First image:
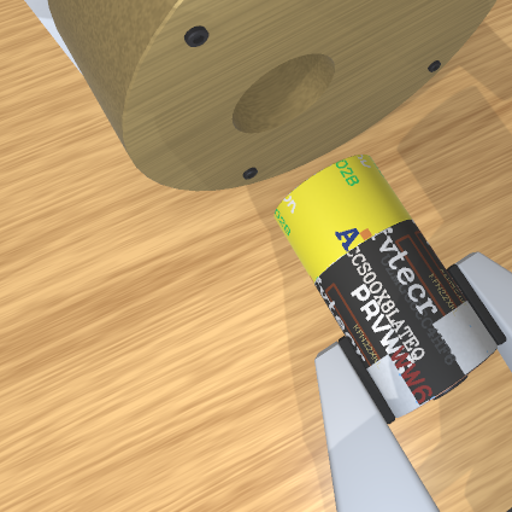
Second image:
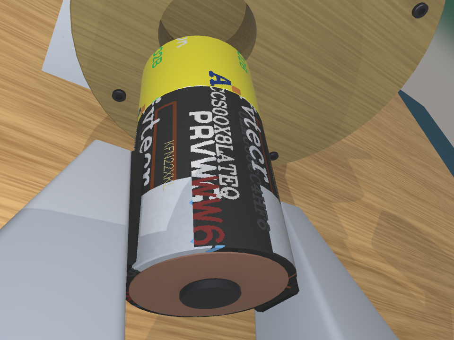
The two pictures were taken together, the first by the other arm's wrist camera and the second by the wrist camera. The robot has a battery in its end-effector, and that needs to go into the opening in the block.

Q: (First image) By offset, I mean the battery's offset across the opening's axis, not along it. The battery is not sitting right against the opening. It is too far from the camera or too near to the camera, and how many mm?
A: Too far from the camera, by 0.9 mm.
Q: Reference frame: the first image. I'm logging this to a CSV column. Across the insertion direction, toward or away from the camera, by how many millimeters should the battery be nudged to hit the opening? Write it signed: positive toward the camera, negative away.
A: 0.9
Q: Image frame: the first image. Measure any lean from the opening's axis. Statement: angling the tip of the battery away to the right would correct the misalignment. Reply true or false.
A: false
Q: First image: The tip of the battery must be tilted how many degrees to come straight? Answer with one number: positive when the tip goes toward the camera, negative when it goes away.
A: -2°
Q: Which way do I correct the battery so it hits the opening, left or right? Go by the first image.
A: right
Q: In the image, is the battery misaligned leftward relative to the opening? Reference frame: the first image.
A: Yes
